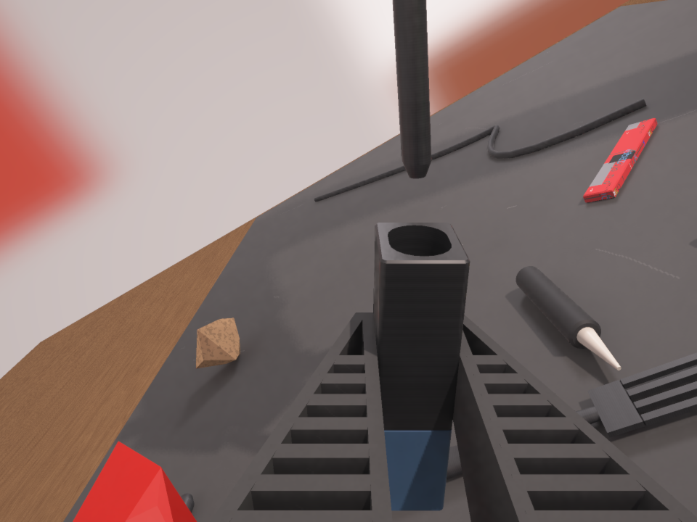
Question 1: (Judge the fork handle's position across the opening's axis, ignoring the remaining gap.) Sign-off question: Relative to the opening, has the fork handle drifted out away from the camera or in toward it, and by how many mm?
Out away from the camera, 43.0 mm

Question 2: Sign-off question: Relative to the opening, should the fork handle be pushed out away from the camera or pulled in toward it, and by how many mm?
In toward the camera, 43.0 mm

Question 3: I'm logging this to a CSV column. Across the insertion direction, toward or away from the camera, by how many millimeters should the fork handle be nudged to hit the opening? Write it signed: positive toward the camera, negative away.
43.0

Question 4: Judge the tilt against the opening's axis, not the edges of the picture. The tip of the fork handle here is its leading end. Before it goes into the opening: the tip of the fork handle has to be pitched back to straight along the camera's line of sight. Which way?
Toward the lens

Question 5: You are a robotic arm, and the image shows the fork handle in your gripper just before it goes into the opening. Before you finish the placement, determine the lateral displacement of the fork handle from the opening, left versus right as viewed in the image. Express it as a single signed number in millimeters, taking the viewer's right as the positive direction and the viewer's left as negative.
-1.2 mm

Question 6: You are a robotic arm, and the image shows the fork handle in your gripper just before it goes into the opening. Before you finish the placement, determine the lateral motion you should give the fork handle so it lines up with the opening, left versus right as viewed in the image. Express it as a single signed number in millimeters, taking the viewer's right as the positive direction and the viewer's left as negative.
+1.2 mm

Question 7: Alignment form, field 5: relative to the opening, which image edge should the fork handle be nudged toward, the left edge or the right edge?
Right edge

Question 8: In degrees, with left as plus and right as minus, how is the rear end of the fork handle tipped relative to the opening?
+6°
